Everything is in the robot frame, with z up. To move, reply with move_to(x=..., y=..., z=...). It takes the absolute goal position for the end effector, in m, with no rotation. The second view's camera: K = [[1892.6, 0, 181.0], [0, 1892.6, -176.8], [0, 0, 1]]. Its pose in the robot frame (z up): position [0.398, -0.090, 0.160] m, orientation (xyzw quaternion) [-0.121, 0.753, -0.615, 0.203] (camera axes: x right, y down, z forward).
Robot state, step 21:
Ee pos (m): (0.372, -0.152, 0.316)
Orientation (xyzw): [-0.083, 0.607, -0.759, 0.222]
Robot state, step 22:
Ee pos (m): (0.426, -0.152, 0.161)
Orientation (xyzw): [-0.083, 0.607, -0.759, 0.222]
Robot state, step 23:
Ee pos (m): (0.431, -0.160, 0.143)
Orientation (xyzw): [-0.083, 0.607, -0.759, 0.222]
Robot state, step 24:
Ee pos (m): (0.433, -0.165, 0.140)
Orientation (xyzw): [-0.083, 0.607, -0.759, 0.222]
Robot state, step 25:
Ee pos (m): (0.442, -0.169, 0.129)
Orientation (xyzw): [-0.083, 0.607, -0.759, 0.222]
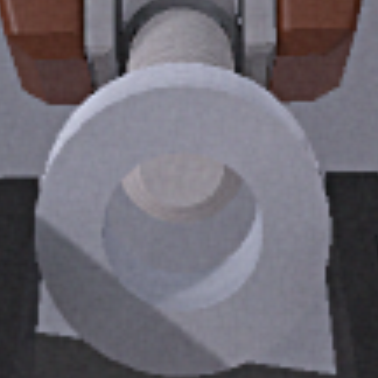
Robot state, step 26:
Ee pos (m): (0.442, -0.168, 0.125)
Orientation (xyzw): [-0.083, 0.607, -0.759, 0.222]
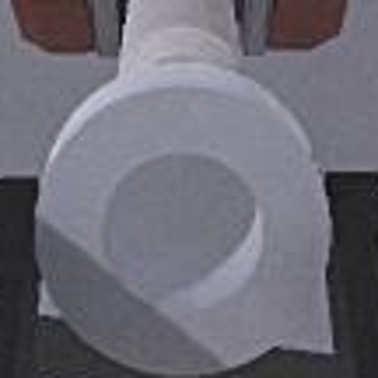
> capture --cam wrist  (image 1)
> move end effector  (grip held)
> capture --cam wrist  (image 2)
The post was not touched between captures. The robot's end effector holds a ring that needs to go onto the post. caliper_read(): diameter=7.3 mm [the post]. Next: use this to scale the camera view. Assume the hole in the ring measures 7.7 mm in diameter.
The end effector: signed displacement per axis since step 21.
(0.070, -0.016, -0.191)

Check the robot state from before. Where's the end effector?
(0.442, -0.168, 0.125)

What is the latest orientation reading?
[-0.083, 0.607, -0.759, 0.222]
